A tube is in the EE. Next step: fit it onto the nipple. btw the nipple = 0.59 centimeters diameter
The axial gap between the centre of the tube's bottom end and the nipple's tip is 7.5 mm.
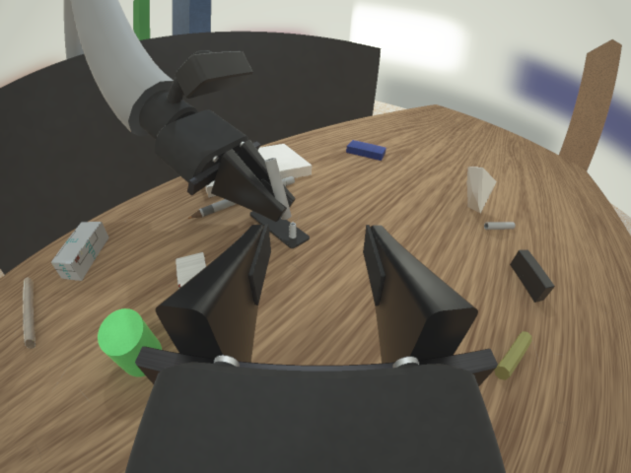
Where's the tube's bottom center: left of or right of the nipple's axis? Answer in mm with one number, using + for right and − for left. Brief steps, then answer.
Bottom at (286, 217), nipple at (292, 224)
Gap along the axis ≈ 7.5 mm
Pushed straight on, it lands at (286, 224)
Its miss has a component of 6.4 px left
Scale that way ≈ 1.22 px/mm
Offset = 6.4 / 1.22 = 5.2 mm
Answer: -5.2
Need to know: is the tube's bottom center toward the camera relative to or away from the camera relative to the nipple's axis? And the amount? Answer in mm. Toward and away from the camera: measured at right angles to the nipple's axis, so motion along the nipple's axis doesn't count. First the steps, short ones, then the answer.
Bottom at (286, 217), nipple at (292, 224)
Gap along the axis ≈ 7.5 mm
Pushed straight on, it lands at (286, 224)
Its miss has a component of 0.8 px toward the camera
Scale that way ≈ 0.73 px/mm
Offset = 0.8 / 0.73 = 1.1 mm
Answer: Toward, 1.1 mm
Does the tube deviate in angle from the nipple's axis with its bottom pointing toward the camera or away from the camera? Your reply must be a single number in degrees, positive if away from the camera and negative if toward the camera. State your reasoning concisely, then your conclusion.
If it were straight, the tube would be seen about 55° from end-on
It's seen about 65° from end-on
Its rear end leans 65 - 55 = 10° away from the camera, so its bottom points toward the camera
Answer: -10
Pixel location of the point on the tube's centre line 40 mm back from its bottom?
(273, 170)
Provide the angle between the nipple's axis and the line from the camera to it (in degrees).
53°
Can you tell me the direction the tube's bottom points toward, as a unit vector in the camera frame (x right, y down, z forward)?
[0.19, 0.85, 0.50]
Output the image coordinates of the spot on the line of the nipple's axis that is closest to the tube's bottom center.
(292, 216)
